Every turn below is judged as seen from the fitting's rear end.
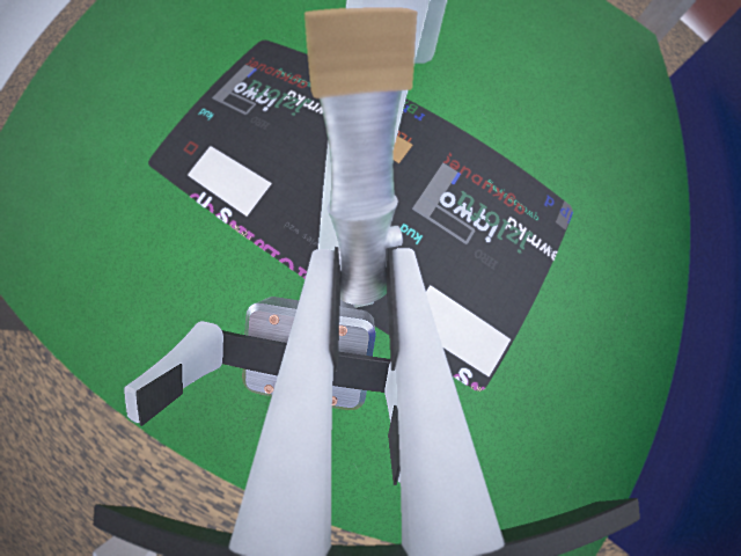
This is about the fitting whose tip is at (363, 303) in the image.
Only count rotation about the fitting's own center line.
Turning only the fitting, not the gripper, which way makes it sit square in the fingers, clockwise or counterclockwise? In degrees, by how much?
13.9 deg clockwise
